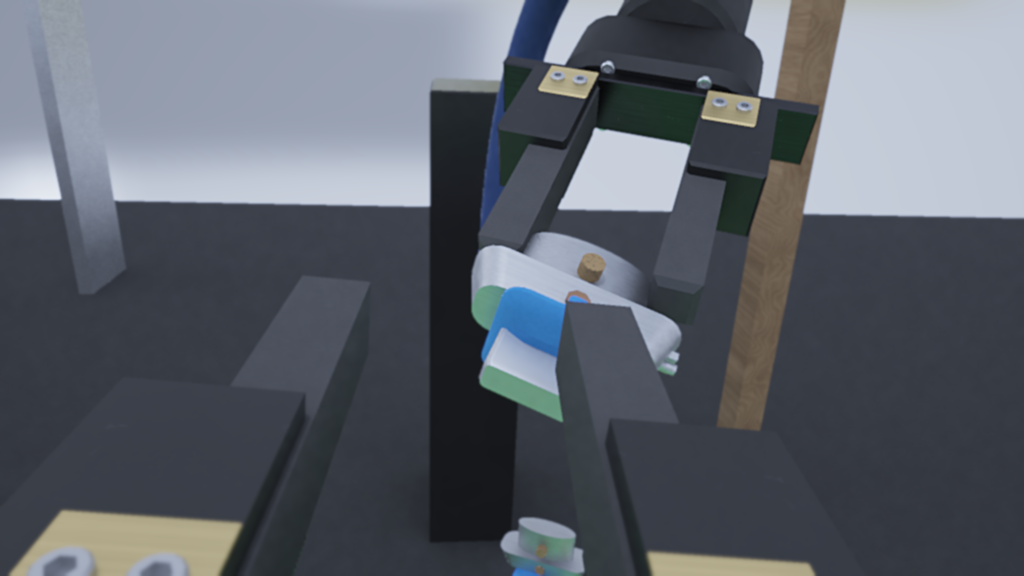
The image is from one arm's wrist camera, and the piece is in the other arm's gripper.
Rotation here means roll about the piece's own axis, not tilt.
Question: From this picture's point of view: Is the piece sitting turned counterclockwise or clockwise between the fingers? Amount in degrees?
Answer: clockwise, 14.2 deg

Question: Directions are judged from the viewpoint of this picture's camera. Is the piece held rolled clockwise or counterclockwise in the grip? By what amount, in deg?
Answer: clockwise, 14.2 deg

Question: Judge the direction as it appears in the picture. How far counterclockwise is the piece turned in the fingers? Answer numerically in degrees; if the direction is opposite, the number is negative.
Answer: -14.2

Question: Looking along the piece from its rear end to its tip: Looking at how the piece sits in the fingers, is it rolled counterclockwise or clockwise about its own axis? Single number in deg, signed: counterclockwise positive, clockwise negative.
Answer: 14.2
